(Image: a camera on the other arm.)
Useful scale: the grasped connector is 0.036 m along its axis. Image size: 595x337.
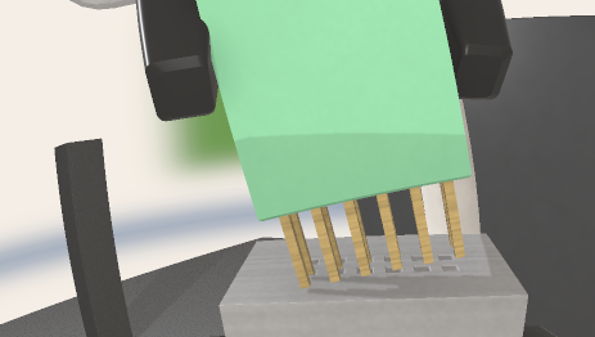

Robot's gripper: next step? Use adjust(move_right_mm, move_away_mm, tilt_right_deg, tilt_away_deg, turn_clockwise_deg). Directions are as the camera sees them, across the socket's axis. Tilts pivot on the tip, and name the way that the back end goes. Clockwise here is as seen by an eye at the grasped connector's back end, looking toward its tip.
adjust(-0.3, 5.4, 11, 0, -1)

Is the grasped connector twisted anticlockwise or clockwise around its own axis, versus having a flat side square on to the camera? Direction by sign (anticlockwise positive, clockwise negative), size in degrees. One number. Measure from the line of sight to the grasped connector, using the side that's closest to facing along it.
-4

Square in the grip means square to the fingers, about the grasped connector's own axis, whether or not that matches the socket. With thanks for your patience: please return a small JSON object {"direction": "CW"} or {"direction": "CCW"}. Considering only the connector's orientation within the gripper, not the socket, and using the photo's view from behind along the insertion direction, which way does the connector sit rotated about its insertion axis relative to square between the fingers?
{"direction": "CW"}

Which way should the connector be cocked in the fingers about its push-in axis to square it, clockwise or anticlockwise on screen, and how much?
anticlockwise, 13°
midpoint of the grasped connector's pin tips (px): [381, 264]
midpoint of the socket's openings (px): [379, 263]
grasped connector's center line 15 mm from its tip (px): [351, 135]
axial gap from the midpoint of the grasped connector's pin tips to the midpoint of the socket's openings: 2.2 mm
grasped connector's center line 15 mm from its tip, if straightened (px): [378, 131]
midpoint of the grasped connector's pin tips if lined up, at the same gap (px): [378, 247]
